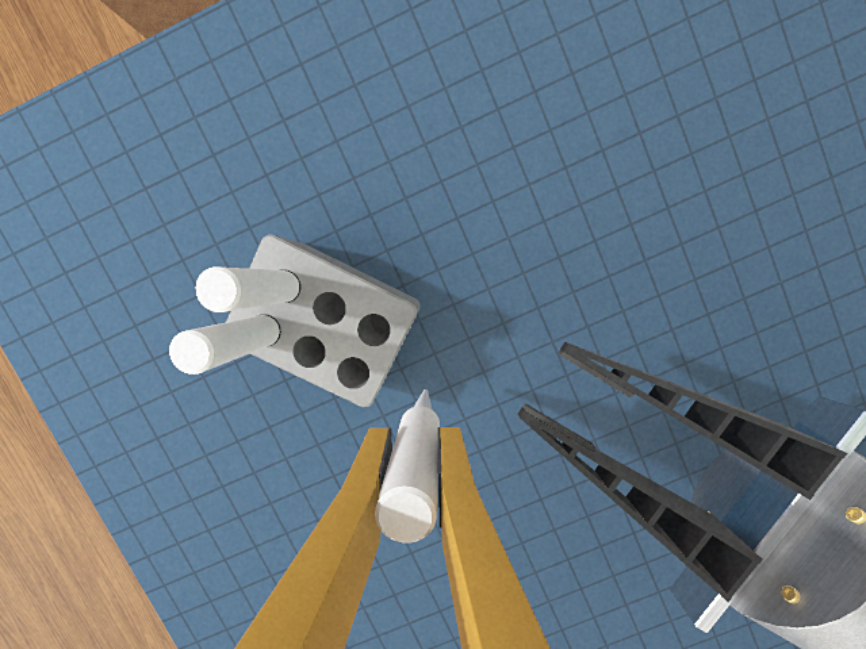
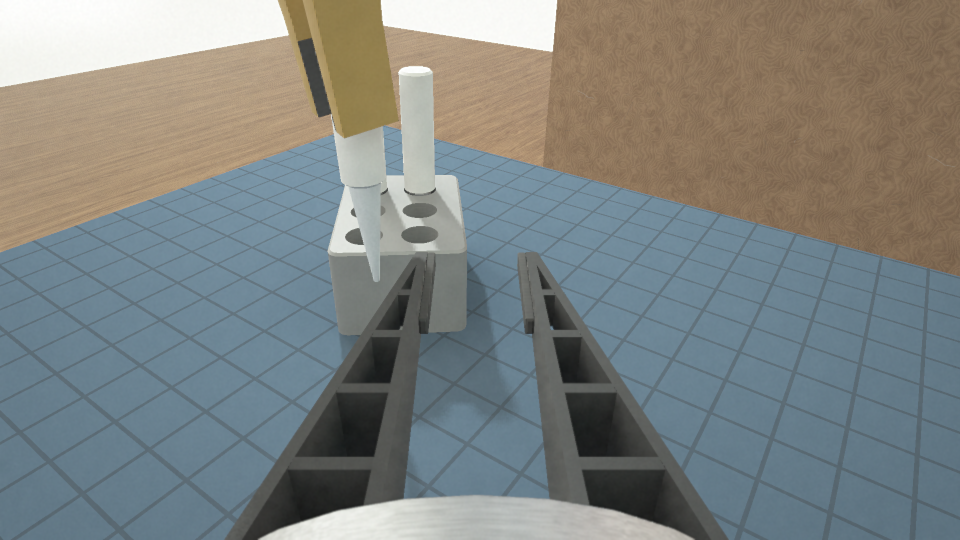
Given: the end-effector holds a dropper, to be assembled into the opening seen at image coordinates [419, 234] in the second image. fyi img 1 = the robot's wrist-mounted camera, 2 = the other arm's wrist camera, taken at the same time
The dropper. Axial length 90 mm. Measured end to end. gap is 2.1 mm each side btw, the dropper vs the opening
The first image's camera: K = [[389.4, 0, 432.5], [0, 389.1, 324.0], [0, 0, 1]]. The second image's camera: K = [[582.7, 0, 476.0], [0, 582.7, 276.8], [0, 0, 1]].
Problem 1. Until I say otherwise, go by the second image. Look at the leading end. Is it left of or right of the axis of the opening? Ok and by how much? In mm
17 mm left
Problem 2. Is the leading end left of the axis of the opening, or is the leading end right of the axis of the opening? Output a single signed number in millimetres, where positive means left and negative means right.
17
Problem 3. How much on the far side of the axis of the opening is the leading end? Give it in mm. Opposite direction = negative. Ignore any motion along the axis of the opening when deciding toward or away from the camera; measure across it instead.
-32
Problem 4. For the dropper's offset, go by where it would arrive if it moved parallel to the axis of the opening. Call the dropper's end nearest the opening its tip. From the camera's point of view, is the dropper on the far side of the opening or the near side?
The near side
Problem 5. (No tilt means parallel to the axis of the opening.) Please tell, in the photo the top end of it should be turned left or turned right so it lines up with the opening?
right
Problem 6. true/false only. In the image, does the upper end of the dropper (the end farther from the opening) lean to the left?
true
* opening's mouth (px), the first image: [373, 330]
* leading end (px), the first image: [425, 391]
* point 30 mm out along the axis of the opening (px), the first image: [360, 340]
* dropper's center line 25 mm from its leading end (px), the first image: [422, 411]
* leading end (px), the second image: [376, 280]
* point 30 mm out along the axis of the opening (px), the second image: [417, 162]
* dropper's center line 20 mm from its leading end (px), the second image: [370, 228]
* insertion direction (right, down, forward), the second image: [-0.02, 0.84, 0.54]
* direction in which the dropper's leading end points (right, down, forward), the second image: [0.02, 0.85, 0.53]
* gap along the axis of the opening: 0 mm
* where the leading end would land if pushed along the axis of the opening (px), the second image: [376, 280]
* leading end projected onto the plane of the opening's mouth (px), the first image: [425, 391]
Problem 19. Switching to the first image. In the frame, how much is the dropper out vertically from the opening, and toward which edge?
28 mm, toward the bottom edge
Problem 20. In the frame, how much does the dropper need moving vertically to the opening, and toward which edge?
28 mm, toward the top edge
